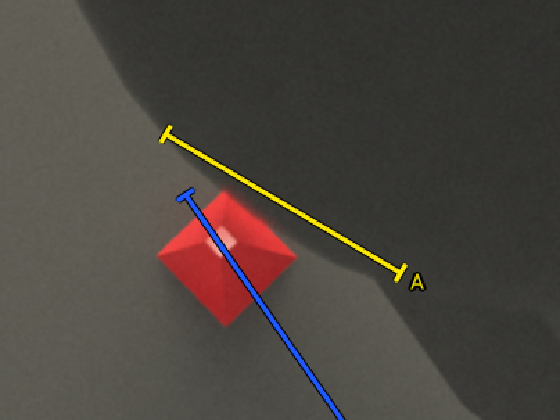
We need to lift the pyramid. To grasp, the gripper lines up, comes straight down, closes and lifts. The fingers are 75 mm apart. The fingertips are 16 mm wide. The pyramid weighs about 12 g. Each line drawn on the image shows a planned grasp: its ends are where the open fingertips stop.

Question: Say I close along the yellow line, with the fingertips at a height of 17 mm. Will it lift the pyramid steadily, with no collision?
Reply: No.
